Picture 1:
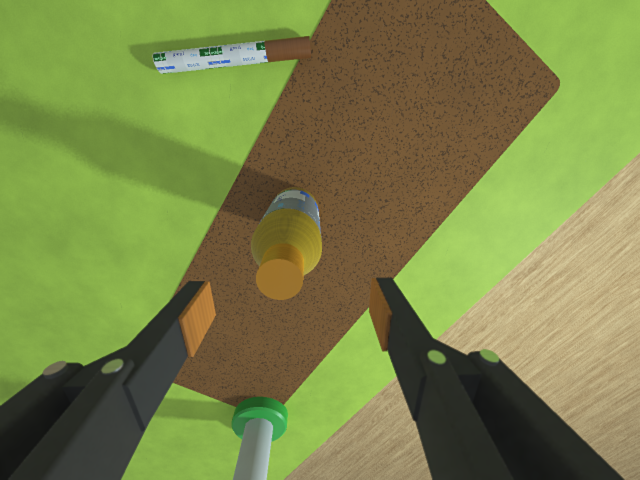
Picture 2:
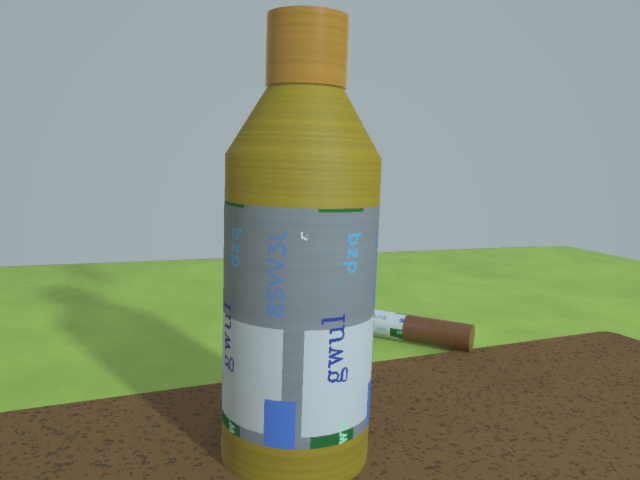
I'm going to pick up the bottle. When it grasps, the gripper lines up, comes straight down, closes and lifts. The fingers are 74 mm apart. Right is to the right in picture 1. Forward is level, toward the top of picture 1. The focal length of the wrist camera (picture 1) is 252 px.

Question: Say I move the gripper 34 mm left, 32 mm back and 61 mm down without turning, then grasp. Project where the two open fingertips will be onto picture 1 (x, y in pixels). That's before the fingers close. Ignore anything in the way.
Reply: [203, 286] and [303, 284]

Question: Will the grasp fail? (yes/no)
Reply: yes

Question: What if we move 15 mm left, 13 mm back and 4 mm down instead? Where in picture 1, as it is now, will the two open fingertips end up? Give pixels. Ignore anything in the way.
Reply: [190, 314] and [337, 311]

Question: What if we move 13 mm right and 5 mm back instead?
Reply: [241, 307] and [394, 304]

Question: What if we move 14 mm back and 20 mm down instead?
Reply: [229, 297] and [360, 294]

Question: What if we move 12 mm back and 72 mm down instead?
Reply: [250, 255] and [348, 254]
